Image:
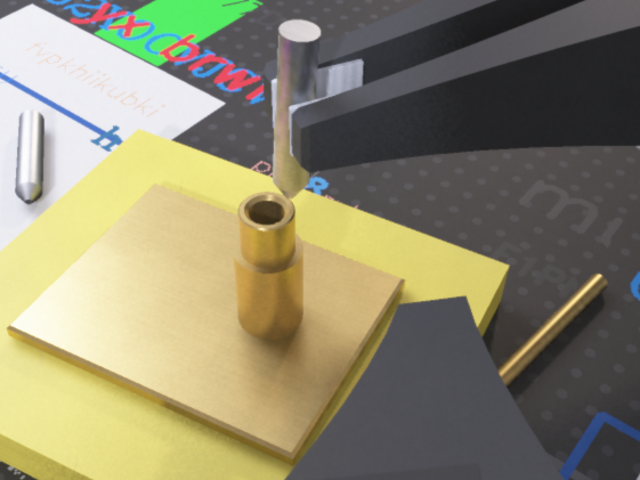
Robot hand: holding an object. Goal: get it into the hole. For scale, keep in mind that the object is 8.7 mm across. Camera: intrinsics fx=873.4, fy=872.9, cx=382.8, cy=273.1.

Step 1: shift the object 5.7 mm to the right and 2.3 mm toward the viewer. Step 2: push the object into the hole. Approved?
Not yet. That move goes the wrong way. Swing the object's tail end 3° to the left, pivoting on its bottom. Shift the object 5.7 mm to the left and 2.3 mm toward the viewer. Then push it straight in.
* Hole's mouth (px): [266, 209]
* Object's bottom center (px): [289, 196]
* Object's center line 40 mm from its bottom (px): [298, 54]
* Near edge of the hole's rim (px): [266, 222]
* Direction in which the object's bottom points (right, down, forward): [-0.12, 0.70, 0.71]
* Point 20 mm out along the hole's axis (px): [264, 145]
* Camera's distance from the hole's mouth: 21.7 cm
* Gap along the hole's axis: 2.3 mm
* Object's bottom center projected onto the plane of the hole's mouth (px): [289, 203]
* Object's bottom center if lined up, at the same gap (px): [266, 202]
